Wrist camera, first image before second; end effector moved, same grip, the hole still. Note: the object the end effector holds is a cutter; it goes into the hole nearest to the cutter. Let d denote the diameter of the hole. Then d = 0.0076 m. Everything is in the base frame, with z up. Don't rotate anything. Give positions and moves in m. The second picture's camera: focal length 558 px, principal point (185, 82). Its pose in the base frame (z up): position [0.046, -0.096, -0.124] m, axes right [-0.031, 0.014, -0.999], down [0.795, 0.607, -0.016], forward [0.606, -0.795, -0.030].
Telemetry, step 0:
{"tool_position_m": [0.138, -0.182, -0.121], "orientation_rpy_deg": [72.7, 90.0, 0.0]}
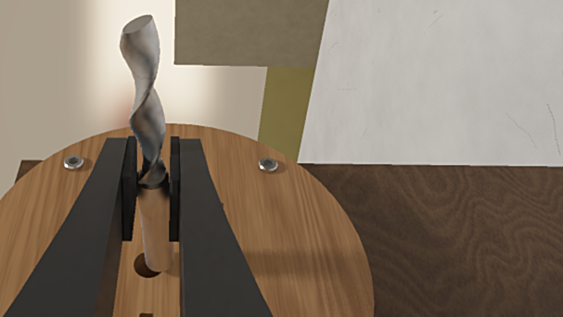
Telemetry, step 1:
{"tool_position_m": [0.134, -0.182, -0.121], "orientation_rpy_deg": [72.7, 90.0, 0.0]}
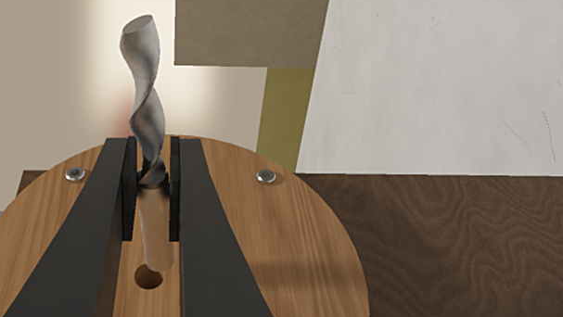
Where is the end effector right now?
[0.134, -0.182, -0.121]

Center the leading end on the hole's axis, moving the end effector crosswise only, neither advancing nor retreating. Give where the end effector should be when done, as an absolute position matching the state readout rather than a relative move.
[0.134, -0.182, -0.118]
